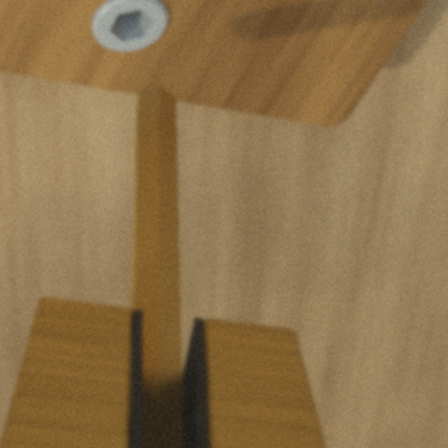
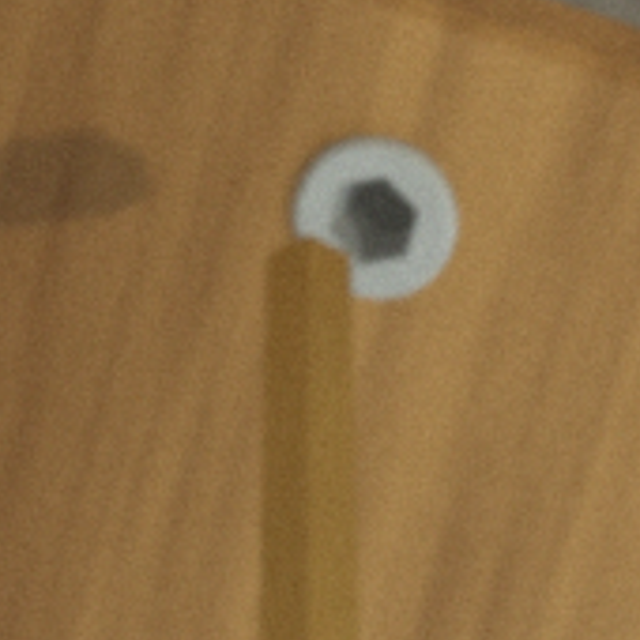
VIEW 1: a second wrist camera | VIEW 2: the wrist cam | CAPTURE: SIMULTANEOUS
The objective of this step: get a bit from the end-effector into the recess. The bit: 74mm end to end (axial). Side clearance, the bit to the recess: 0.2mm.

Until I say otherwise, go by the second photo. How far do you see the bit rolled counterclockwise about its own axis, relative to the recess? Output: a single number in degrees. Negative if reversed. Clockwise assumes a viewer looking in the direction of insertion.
13
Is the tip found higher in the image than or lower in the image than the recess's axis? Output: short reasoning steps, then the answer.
Tip at [308, 272], recess at [372, 220]
Gap along the axis ≈ 13.0 mm
Pushed straight in, it lands at [361, 209]
Its miss has a component of 10.8 px up in the image
Scale that way ≈ 16.19 px/mm
Offset = 10.8 / 16.19 = 0.7 mm
Final answer: Higher
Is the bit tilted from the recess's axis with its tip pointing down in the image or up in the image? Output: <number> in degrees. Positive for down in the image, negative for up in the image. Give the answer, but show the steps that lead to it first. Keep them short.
Tip at [308, 272]
30 mm back along its center line: [308, 593]
If it were straight, that would be at [157, 455]
The difference has a component of 137.4 px down in the image
At about 19.95 px/mm, that's 137.4 / 19.95 = 6.9 mm
Its tail end leans asin(6.9 / 30) = 13° that way, so its tip points up in the image
Final answer: -13
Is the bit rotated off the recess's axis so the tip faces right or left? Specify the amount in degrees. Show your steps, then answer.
Tip at [308, 272]
30 mm back along its center line: [308, 593]
If it were straight, that would be at [157, 455]
The difference has a component of 142.6 px right
At about 20.43 px/mm, that's 142.6 / 20.43 = 7.0 mm
Its tail end leans asin(7.0 / 30) = 13° that way, so its tip points left
Final answer: Left, 13 degrees
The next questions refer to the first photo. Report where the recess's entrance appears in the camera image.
[131, 25]
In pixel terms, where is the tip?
[155, 102]
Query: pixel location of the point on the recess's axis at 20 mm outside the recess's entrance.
[162, 140]
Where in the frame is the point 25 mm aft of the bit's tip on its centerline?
[155, 223]
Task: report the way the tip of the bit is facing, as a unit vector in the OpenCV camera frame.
[0.00, -0.41, 0.91]
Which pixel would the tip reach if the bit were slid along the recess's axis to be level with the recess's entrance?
[135, 29]
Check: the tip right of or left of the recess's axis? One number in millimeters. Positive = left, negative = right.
-0.4
